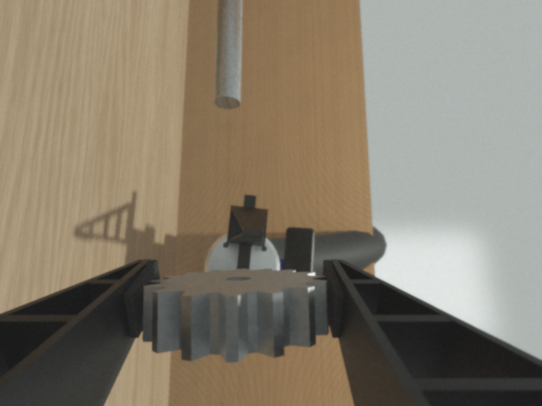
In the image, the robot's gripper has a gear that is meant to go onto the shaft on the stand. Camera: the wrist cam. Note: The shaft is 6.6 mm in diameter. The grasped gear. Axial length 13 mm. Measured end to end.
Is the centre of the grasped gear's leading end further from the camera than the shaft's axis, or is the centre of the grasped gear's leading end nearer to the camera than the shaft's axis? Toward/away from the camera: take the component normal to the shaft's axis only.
further
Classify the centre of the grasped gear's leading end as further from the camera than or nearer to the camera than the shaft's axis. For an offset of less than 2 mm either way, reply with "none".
further
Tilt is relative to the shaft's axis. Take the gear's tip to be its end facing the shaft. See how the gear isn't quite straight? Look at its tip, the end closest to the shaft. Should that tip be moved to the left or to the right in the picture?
Right
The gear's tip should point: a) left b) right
b
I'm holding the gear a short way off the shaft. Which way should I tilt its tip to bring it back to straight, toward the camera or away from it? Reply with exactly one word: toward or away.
away
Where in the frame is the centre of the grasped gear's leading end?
[238, 278]
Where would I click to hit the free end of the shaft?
[227, 103]
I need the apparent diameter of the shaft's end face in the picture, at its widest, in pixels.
27 px
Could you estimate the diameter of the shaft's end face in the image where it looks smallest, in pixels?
13 px
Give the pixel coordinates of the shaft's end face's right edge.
[240, 103]
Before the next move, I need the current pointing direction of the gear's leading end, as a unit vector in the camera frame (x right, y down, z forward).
[-0.02, -0.99, 0.10]
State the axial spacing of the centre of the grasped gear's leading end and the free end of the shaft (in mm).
44.1 mm
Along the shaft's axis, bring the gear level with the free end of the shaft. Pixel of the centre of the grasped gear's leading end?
[241, 130]
